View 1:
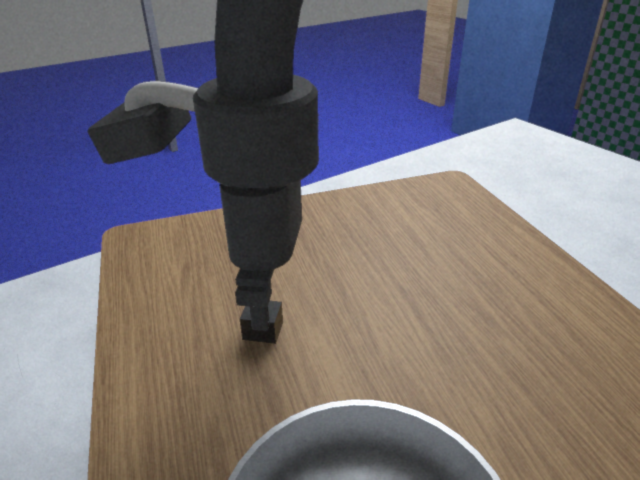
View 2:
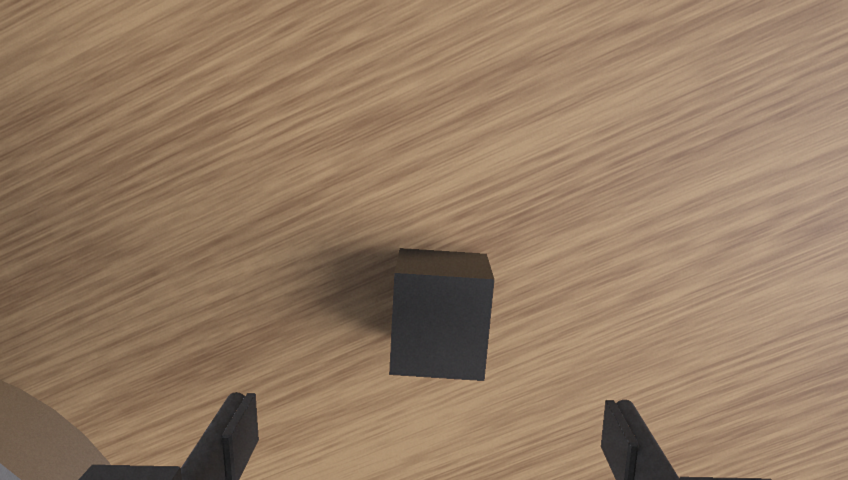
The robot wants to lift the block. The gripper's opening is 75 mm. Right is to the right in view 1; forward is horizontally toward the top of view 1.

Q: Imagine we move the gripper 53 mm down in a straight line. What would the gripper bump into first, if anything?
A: The table
